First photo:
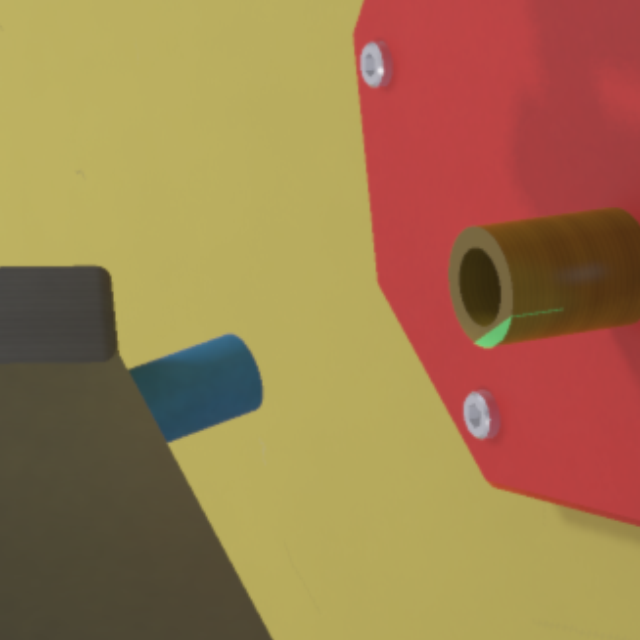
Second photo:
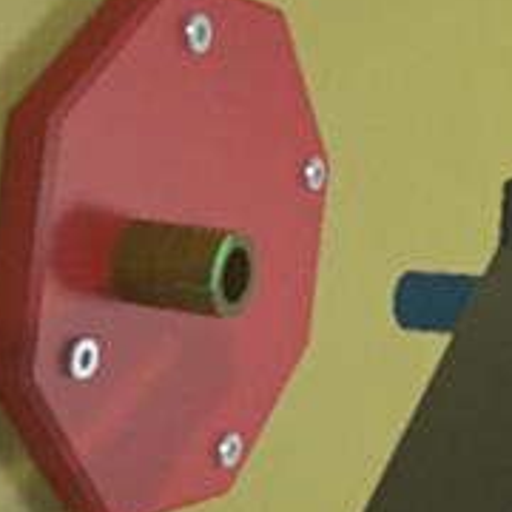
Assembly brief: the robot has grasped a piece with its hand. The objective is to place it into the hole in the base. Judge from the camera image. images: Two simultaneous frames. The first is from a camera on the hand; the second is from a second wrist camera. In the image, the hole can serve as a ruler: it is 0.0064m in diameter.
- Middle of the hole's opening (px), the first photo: (479,287)
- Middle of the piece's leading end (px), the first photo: (241,372)
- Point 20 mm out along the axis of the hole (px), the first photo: (249,321)
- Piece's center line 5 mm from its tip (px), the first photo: (184,393)
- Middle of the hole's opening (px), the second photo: (236,275)
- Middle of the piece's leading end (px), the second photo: (408,300)
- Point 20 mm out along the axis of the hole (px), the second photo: (404,299)
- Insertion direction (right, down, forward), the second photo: [-0.95, -0.11, 0.30]
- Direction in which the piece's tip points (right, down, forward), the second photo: [-0.89, -0.04, 0.46]
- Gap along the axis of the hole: 22.3 mm
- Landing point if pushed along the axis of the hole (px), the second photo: (215,273)
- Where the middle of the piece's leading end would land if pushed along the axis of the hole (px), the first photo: (503,331)
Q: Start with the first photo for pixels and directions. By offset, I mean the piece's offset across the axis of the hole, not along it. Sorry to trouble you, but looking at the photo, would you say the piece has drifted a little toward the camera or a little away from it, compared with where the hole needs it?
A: toward
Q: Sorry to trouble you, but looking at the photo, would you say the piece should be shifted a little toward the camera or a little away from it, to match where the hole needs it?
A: away
